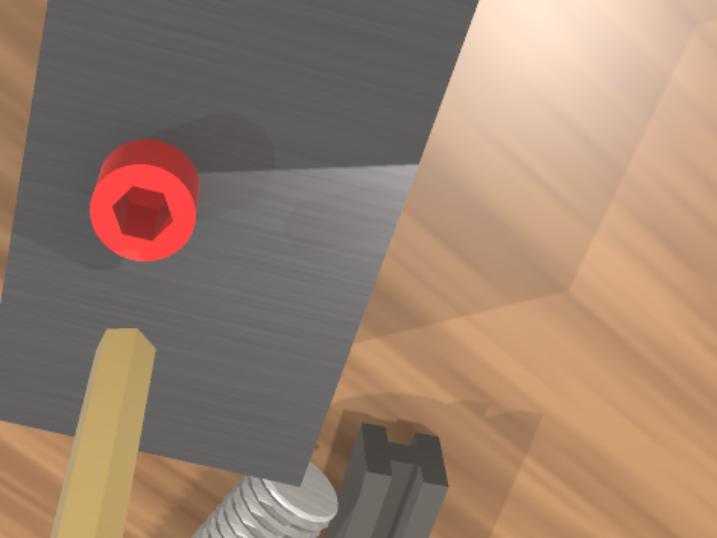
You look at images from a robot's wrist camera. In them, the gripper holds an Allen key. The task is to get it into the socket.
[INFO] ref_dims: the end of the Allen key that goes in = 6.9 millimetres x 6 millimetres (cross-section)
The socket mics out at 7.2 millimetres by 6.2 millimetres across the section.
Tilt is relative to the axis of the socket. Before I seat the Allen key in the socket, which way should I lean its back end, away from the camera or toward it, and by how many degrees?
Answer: Toward the camera, by 5 degrees.
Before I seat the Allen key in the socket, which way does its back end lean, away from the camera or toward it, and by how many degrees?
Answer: Away from the camera, by 5 degrees.
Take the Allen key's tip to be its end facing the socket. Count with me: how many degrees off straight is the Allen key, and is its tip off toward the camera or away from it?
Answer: 5 degrees, toward the camera.
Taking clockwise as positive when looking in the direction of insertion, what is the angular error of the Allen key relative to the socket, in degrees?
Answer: -19°
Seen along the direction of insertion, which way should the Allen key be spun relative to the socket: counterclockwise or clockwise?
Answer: It should be spun clockwise.
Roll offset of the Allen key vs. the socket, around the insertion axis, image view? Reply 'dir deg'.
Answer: ccw 19
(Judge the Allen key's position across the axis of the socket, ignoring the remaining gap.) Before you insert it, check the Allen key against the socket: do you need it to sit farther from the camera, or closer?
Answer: Closer
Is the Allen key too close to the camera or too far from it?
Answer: Too far
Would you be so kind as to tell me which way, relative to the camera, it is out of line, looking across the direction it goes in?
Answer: Away from the camera
